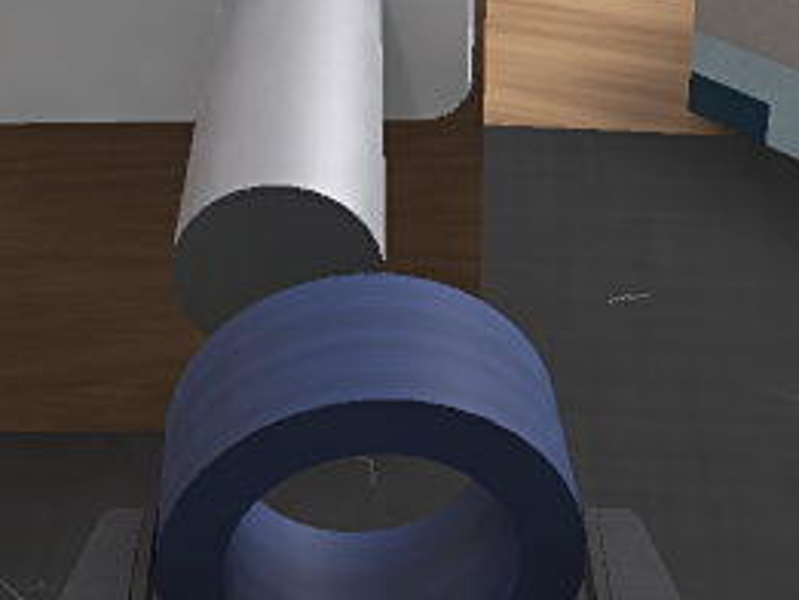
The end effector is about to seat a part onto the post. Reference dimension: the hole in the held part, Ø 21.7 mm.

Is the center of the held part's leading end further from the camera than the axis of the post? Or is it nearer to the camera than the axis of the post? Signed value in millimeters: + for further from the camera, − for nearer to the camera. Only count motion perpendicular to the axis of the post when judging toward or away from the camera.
-7

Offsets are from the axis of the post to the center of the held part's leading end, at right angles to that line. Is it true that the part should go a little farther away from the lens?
Yes

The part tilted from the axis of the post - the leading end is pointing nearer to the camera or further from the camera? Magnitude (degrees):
0°

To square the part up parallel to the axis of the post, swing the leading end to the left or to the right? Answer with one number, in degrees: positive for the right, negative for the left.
4

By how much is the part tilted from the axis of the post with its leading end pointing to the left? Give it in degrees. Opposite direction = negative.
4

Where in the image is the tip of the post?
[277, 274]

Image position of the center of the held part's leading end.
[361, 430]

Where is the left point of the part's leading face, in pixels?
[165, 433]

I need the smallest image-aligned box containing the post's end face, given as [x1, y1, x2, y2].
[170, 185, 383, 358]

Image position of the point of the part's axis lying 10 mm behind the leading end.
[369, 535]

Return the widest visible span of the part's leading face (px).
390 px

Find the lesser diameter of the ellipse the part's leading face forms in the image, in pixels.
302 px

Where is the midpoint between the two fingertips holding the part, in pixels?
[370, 525]

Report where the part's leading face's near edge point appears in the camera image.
[371, 271]

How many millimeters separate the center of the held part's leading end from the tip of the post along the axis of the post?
26 mm

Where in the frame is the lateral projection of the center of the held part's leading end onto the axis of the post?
[259, 491]

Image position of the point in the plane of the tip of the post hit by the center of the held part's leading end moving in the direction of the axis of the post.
[363, 220]
